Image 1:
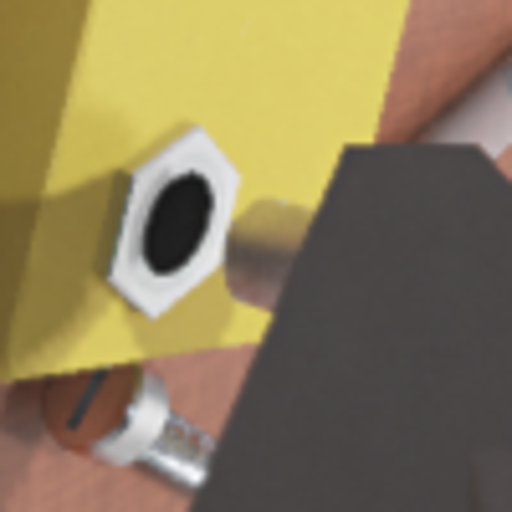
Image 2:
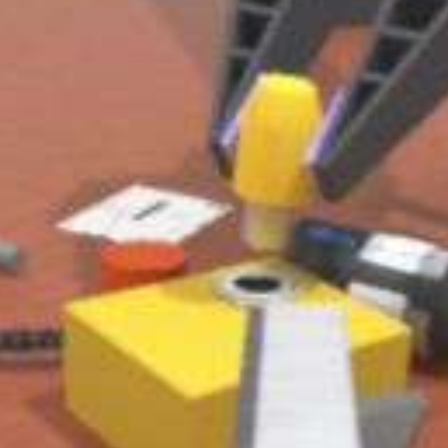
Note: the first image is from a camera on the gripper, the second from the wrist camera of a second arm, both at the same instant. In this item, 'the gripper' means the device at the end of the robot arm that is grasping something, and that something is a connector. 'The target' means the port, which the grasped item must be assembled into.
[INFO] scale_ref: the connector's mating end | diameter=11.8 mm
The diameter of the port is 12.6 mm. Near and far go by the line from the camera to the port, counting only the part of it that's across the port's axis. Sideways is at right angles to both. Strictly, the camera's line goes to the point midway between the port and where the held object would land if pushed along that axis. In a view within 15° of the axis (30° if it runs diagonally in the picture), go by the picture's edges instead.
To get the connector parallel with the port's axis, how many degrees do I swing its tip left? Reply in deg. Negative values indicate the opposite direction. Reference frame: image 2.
-4
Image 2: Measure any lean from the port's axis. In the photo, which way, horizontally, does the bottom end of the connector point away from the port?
Left
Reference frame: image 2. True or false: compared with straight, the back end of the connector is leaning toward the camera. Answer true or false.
true
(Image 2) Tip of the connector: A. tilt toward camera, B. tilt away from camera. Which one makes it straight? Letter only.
A
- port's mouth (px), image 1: (178, 223)
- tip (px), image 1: (244, 246)
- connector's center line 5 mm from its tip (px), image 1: (281, 257)
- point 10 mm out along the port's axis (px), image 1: (247, 252)
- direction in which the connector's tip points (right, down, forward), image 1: [-0.82, -0.12, 0.57]
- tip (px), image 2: (265, 244)
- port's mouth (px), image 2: (257, 284)
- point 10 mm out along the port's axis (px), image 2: (259, 245)
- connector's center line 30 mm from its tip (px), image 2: (281, 125)
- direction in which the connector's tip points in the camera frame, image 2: [-0.16, 0.86, 0.48]
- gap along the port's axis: 10.2 mm
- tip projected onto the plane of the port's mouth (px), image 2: (262, 284)
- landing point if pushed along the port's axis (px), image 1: (174, 217)
